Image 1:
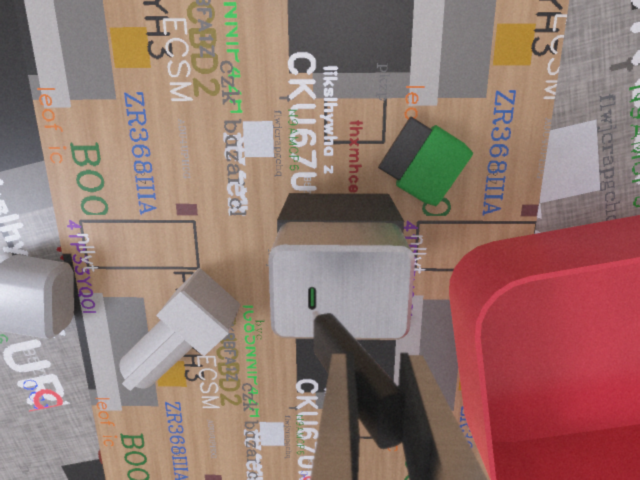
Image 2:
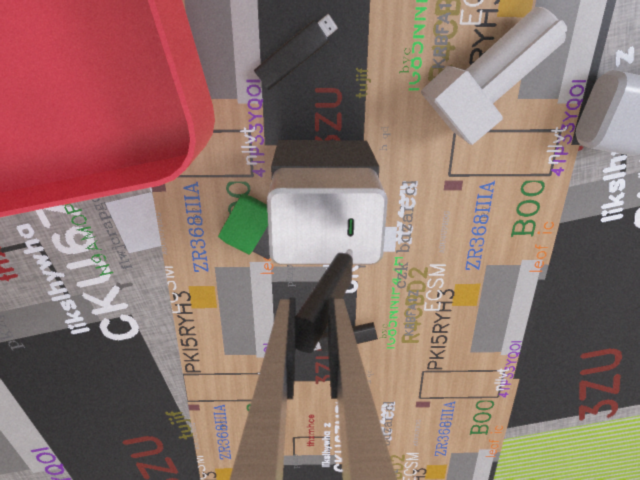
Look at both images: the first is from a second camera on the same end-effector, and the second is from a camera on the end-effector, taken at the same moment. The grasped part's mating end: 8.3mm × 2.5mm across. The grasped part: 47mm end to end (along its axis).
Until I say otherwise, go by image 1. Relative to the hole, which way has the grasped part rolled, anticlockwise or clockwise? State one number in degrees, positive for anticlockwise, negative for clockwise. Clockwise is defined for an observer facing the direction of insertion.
0
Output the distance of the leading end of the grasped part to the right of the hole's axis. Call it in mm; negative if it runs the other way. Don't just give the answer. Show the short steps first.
Leading end at (315, 323), hole at (312, 298)
Gap along the axis ≈ 22.4 mm
Pushed straight in, it lands at (318, 291)
Its miss has a component of 5.5 px to the right
Scale that way ≈ 2.93 px/mm
Offset = 5.5 / 2.93 = 1.9 mm
=> 1.9
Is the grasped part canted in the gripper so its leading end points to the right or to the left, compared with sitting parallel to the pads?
left
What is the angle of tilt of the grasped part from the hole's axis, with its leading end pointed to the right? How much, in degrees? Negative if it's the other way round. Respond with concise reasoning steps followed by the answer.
Leading end at (315, 323)
30 mm back along its center line: (357, 377)
If it were straight, that would be at (310, 386)
The difference has a component of 46.1 px to the right
At about 4.32 px/mm, that's 46.1 / 4.32 = 10.7 mm
Its back end leans asin(10.7 / 30) = 21° that way, so its leading end points to the left
=> -21
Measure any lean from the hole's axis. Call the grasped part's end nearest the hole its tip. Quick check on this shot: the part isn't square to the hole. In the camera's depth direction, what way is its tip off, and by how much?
Away from the camera, 4°
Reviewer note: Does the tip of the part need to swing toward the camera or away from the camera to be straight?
The tip needs to swing 4° toward the camera.
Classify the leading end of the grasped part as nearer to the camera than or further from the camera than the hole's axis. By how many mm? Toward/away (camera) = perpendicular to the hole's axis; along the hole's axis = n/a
nearer, 2.8 mm
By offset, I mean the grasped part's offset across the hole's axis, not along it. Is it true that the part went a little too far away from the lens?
No
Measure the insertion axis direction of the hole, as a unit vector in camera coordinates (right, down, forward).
[0.03, -0.31, 0.95]
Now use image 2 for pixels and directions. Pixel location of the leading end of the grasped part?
(349, 258)
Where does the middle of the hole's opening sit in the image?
(350, 227)
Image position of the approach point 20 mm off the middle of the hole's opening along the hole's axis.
(355, 249)
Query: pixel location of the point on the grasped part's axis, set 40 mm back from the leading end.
(311, 321)
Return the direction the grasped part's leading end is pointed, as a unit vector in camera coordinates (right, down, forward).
[0.34, -0.44, 0.83]
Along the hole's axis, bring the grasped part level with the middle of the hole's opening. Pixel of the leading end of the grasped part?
(345, 233)
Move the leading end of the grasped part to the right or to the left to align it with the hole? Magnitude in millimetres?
right, 2.6 mm
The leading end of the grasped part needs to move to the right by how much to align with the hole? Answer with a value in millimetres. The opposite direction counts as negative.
2.6
